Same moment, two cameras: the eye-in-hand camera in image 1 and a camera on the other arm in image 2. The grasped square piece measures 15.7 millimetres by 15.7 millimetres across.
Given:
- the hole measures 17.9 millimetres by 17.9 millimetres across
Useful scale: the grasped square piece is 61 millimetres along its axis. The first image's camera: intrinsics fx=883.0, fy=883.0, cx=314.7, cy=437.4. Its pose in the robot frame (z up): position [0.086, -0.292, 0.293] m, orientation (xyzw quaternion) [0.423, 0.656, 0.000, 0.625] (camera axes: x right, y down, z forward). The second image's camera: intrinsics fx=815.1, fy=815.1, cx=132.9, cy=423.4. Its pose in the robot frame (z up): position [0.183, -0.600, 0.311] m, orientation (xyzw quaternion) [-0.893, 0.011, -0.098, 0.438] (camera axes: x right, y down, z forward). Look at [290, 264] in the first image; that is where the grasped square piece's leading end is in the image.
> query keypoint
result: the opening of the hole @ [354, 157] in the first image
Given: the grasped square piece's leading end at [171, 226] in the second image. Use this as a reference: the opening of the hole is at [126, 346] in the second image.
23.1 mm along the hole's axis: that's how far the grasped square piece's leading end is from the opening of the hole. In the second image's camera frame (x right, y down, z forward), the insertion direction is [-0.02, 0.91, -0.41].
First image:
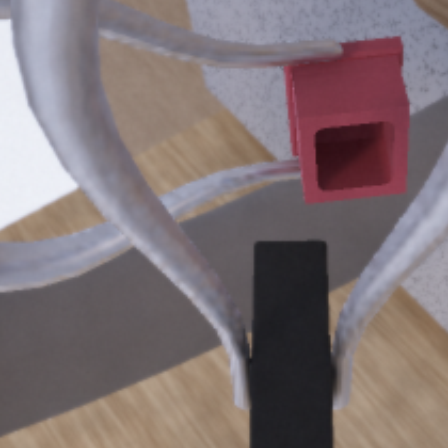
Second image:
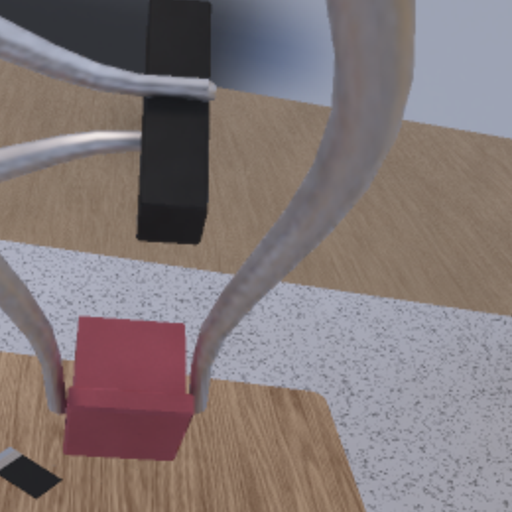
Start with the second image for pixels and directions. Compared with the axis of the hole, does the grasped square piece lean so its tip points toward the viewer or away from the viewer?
away
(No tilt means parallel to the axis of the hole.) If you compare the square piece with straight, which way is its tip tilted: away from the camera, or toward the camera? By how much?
Away from the camera, 5 degrees
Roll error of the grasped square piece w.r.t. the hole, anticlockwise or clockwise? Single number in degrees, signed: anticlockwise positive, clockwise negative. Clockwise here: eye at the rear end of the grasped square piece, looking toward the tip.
-3
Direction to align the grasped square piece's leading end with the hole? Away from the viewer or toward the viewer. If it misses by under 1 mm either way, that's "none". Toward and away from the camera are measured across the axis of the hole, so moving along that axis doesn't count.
away
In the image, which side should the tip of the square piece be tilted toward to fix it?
Right
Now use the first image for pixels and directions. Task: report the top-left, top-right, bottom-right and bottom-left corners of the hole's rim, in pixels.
[314, 129], [394, 120], [392, 183], [318, 192]
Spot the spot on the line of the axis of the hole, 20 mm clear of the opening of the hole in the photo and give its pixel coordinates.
[366, 218]
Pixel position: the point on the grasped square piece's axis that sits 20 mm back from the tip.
[291, 335]
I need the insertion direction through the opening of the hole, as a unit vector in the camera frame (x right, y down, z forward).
[-0.10, -0.83, 0.54]
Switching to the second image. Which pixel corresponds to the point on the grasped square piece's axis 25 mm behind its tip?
[173, 138]
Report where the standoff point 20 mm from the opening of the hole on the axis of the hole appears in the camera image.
[128, 276]
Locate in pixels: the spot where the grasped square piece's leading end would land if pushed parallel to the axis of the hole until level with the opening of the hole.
[171, 310]
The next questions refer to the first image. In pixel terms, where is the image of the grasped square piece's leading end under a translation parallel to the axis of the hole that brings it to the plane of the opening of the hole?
[282, 193]
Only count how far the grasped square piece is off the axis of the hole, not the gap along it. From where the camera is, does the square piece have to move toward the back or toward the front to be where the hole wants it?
front
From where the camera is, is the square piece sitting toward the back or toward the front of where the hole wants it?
back
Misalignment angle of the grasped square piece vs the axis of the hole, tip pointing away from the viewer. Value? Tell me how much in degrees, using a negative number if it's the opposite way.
-1
